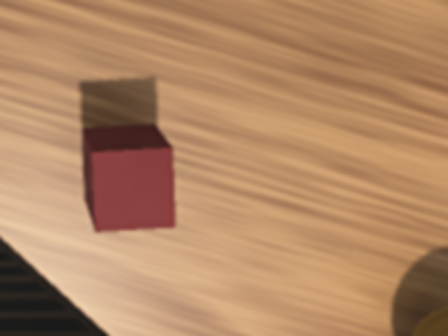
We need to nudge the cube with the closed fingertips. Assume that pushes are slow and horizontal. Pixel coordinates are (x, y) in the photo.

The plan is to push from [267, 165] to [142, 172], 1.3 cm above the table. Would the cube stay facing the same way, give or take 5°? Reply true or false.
true
